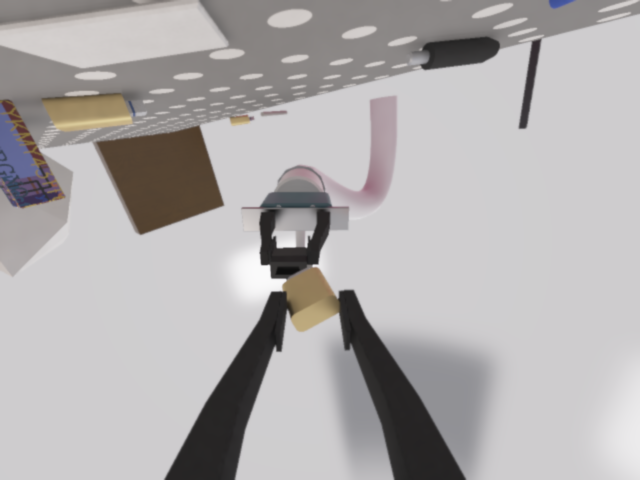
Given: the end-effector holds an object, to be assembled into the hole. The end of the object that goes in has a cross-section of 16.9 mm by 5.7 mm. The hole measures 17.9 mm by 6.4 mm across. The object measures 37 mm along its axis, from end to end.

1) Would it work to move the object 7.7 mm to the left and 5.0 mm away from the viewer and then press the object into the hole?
Not yet. Tilt the object's tail end 15° to the left, pivoting on its tip. Roll it 23° clockwise, as seen from its tail end. Then make that move, and guide it straight in.

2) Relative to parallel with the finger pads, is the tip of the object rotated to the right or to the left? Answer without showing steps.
left
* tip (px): [300, 275]
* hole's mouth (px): [288, 270]
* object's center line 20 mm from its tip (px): [308, 293]
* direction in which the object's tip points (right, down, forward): [-0.28, -0.38, 0.88]
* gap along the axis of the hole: 12.9 mm
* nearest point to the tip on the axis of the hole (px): [286, 281]
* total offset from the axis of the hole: 9.2 mm
